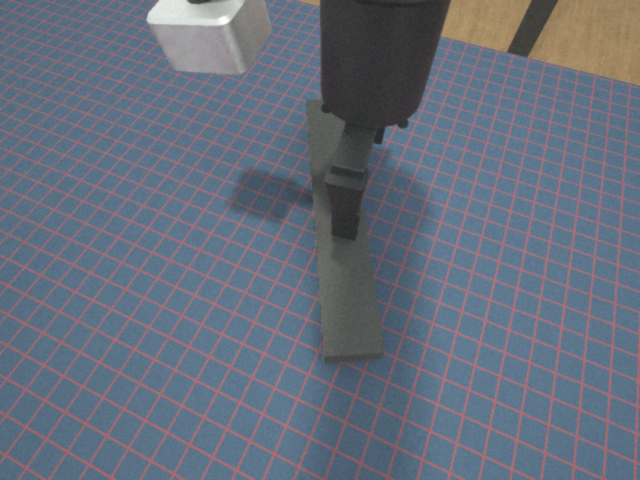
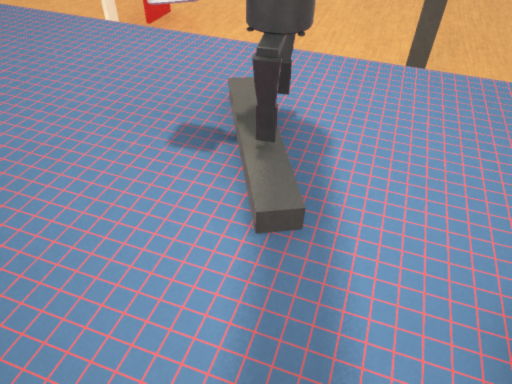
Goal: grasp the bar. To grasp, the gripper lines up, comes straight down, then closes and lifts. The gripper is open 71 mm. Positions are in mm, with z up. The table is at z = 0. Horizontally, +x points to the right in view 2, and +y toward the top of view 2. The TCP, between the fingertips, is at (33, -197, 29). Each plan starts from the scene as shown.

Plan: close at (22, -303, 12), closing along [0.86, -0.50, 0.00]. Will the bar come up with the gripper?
No.

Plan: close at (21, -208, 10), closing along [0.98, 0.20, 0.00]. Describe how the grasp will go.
It's held firmly, and lifts cleanly.

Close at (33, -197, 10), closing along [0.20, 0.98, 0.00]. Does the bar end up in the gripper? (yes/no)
no

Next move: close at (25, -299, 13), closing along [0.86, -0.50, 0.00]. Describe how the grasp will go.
A finger catches its edge, and pushes it aside.

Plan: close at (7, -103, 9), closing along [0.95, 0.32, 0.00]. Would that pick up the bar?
No

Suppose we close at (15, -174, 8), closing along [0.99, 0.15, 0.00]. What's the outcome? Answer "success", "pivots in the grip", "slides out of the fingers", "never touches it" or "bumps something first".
success

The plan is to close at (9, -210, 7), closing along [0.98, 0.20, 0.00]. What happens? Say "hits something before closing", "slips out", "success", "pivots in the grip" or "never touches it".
success

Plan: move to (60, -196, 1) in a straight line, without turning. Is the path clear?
No

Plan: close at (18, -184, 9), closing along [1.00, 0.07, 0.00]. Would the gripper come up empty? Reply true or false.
false

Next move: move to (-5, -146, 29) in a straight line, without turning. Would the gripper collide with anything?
No.
